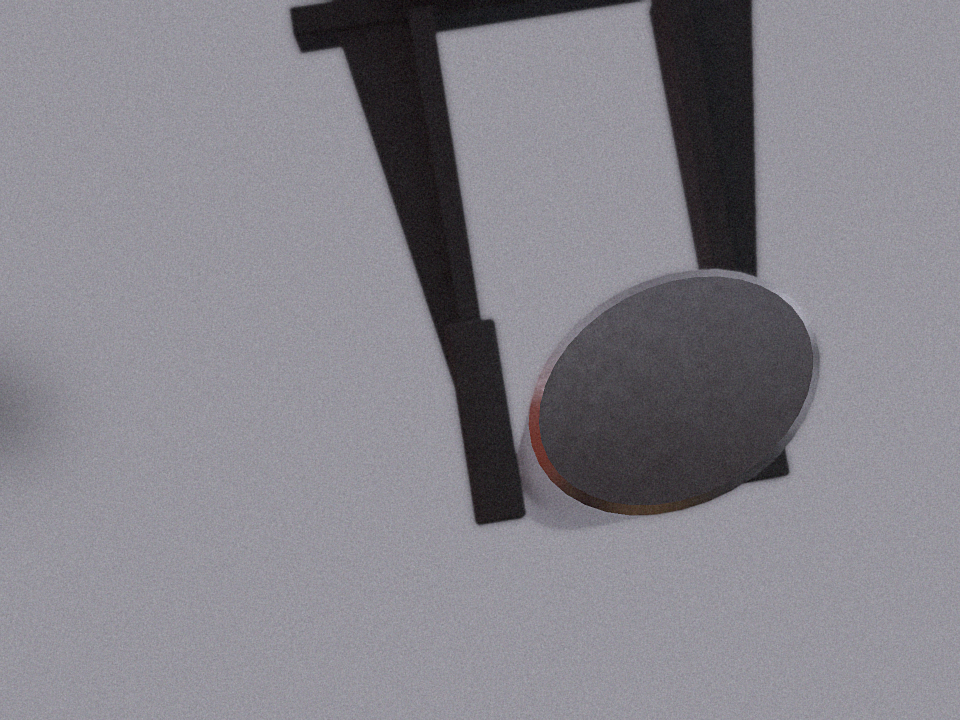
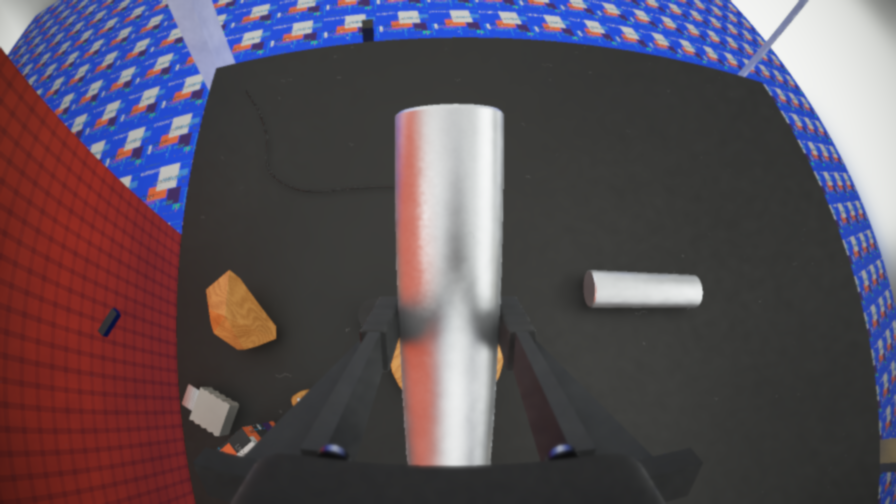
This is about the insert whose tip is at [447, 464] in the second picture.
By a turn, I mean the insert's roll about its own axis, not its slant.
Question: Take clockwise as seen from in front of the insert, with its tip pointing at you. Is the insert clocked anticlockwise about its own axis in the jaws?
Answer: yes
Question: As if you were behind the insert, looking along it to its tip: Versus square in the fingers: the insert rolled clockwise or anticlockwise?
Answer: clockwise
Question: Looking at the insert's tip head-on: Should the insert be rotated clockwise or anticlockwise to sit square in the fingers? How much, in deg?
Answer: clockwise, 19.4 deg
